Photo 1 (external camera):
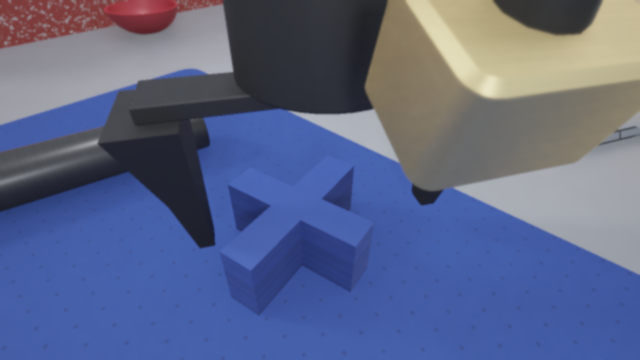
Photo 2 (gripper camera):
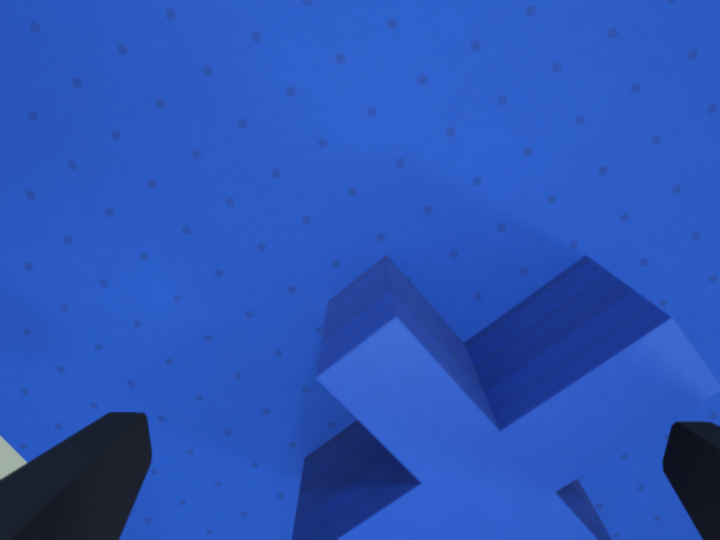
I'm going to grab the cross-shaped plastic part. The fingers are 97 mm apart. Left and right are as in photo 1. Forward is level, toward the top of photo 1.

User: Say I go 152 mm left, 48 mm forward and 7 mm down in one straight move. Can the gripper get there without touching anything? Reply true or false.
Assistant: false
